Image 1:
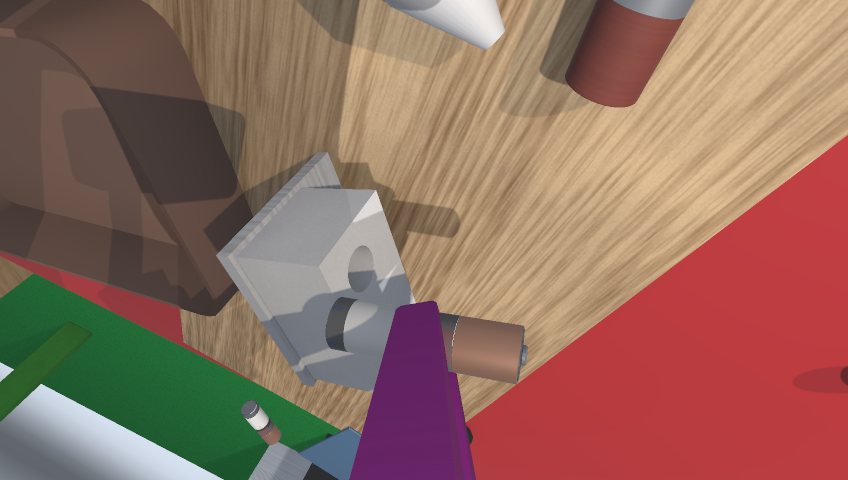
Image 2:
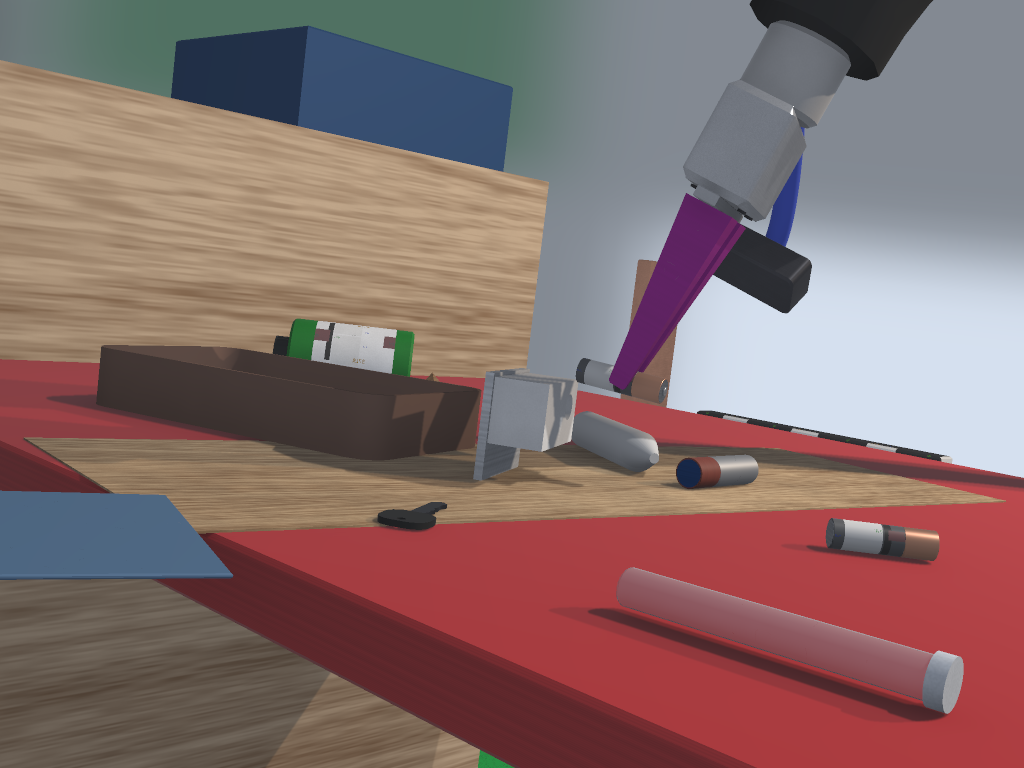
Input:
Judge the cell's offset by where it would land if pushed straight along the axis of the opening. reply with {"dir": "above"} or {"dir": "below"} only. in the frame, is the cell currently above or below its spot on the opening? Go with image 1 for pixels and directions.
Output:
{"dir": "below"}

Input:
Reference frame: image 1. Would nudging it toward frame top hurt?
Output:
No

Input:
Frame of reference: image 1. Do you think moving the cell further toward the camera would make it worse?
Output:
Yes

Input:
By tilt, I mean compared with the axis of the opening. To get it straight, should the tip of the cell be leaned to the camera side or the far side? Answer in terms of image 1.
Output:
Lean it 10° to the far side.

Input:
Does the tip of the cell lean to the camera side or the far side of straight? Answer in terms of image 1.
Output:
It leans to the camera side, by 10°.

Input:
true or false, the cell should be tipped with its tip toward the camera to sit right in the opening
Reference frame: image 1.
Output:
false
